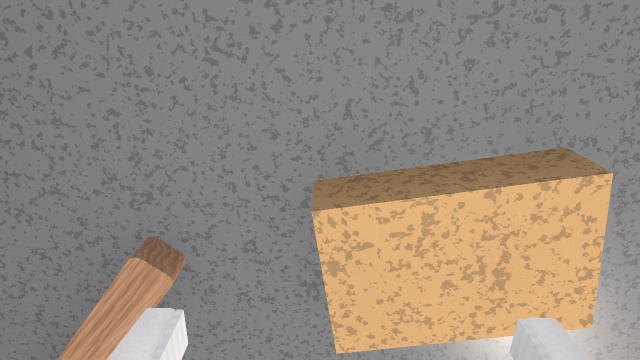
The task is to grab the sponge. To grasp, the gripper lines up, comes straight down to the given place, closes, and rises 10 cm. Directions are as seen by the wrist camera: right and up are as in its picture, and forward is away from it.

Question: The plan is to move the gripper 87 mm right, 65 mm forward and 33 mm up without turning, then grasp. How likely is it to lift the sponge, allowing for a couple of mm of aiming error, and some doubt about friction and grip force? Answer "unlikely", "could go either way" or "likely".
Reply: unlikely
